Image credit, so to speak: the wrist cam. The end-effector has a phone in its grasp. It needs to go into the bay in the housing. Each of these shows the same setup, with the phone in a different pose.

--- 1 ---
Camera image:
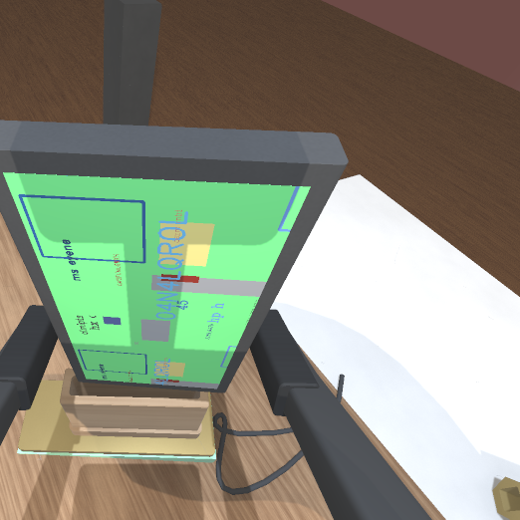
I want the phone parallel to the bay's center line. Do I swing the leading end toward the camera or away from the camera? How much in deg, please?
Toward, 2°
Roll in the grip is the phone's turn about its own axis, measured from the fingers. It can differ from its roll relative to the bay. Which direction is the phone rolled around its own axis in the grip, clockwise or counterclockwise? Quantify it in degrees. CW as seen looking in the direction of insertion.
Clockwise, 3°
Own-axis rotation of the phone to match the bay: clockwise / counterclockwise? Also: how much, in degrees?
Counterclockwise, 3°
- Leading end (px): [151, 377]

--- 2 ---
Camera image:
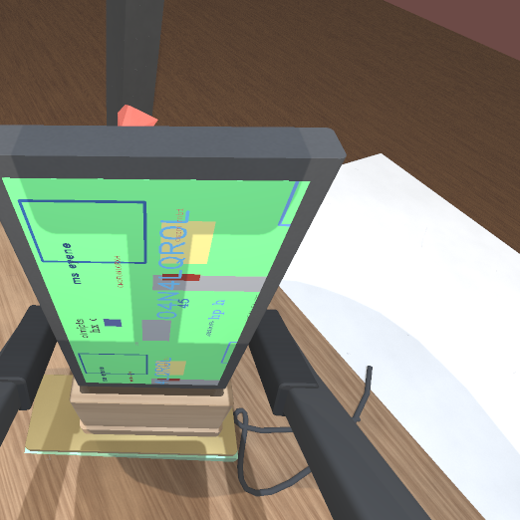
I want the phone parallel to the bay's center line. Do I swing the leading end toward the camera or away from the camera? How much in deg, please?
0°
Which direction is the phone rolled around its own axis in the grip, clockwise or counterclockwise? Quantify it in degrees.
0°
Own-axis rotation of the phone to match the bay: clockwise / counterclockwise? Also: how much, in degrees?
0°
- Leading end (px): [151, 377]

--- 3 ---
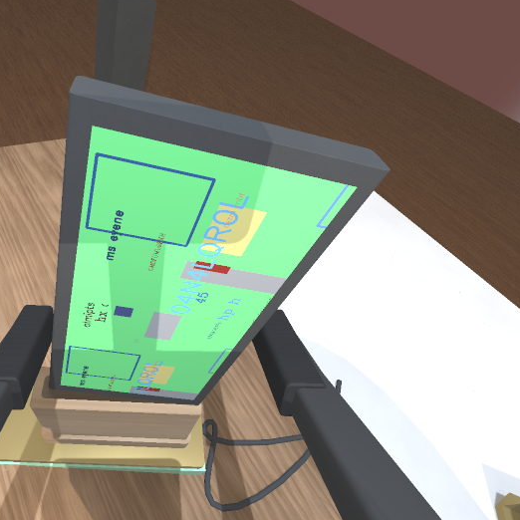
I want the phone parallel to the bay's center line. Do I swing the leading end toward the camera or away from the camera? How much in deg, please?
Away, 5°
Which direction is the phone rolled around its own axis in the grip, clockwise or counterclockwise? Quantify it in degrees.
Counterclockwise, 1°
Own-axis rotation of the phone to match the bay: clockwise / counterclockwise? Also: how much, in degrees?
0°
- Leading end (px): [127, 387]

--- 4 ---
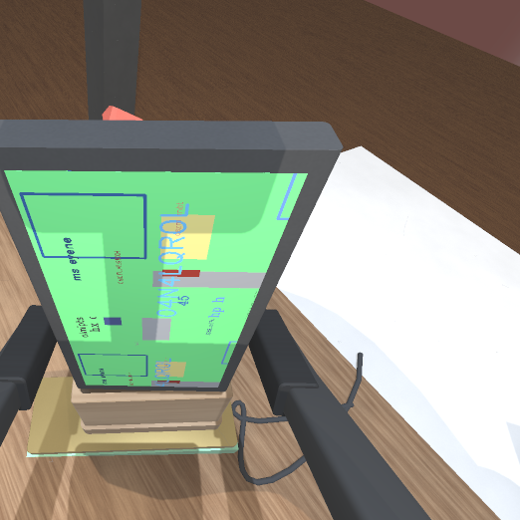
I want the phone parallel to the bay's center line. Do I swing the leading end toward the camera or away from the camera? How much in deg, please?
Away, 2°
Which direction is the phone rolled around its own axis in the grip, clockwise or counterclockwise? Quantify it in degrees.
0°
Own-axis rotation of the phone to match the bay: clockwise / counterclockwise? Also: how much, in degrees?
Counterclockwise, 3°
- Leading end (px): [151, 379]

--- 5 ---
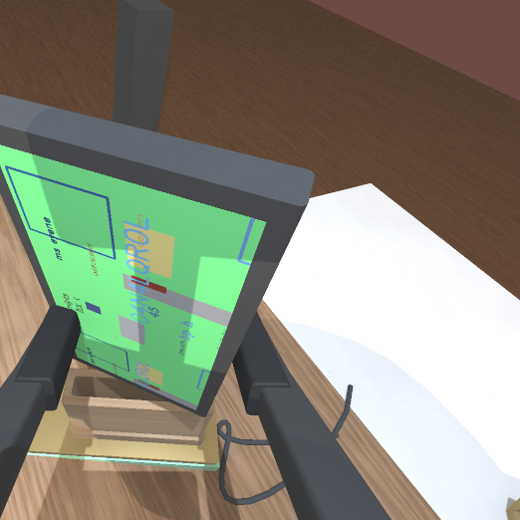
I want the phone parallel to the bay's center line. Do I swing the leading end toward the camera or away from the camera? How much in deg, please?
Toward, 3°
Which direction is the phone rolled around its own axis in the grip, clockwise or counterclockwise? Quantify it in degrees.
Clockwise, 23°
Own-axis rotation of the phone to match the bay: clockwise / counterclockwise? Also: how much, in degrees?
Counterclockwise, 21°
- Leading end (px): [138, 376]

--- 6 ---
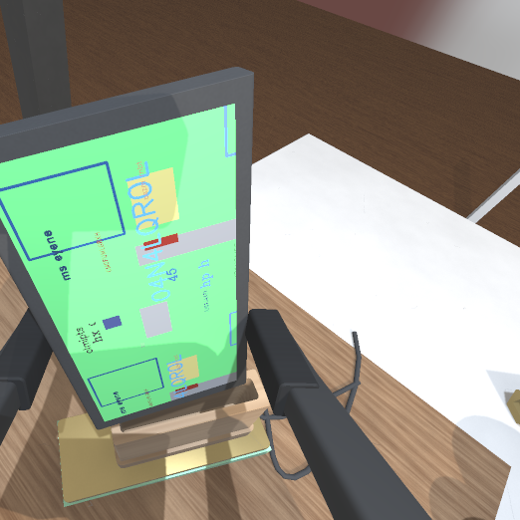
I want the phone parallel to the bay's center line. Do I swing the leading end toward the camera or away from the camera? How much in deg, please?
Away, 10°
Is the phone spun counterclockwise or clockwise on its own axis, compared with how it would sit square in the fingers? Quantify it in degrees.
Counterclockwise, 15°
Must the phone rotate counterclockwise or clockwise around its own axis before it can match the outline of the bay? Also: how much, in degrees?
Clockwise, 1°
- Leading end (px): [169, 396]
